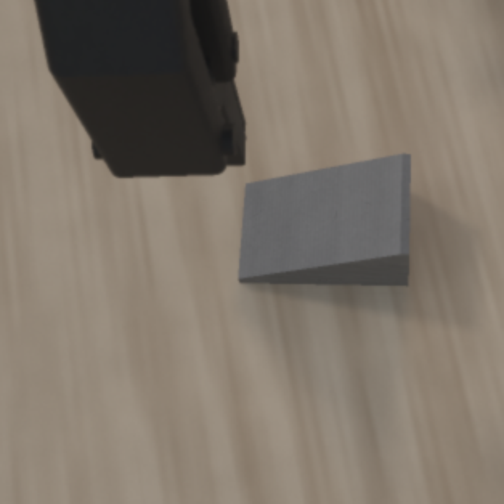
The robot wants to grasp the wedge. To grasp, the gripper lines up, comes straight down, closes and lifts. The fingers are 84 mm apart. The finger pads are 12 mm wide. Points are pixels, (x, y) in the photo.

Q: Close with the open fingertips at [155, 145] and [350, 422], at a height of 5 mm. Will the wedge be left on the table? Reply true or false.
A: true
